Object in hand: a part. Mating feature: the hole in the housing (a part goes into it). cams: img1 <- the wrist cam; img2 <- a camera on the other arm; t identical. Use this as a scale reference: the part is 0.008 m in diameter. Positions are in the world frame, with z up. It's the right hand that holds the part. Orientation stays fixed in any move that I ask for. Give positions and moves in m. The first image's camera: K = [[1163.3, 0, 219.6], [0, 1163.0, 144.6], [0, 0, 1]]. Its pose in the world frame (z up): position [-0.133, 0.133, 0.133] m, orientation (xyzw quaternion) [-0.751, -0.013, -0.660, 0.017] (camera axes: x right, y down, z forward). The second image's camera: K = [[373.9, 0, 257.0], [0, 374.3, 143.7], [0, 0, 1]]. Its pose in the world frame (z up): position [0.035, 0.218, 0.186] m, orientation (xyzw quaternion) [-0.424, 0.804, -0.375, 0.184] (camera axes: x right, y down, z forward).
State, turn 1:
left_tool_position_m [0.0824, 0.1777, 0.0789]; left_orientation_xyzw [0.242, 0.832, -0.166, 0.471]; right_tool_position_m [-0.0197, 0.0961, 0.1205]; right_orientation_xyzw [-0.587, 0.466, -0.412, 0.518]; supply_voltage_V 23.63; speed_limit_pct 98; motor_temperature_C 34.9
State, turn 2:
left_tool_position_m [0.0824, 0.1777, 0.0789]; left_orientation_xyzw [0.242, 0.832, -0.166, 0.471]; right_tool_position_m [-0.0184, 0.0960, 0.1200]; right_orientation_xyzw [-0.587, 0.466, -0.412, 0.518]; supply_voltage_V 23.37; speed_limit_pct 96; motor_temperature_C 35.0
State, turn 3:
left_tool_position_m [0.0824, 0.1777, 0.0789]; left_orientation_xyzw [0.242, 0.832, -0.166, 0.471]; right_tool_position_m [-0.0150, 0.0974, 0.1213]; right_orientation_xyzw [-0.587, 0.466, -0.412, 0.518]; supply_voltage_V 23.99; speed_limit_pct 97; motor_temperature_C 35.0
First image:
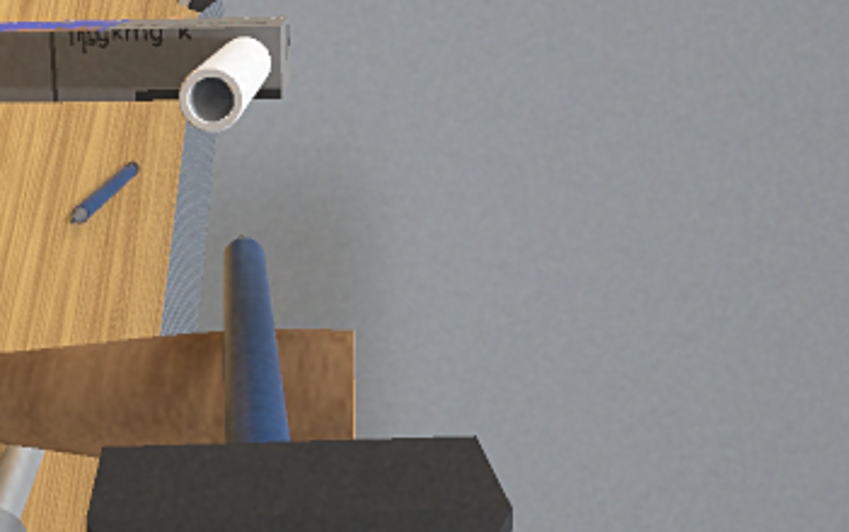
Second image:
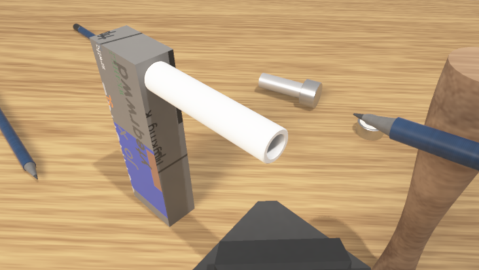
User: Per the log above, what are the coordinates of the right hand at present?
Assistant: [-0.0150, 0.0974, 0.1213]
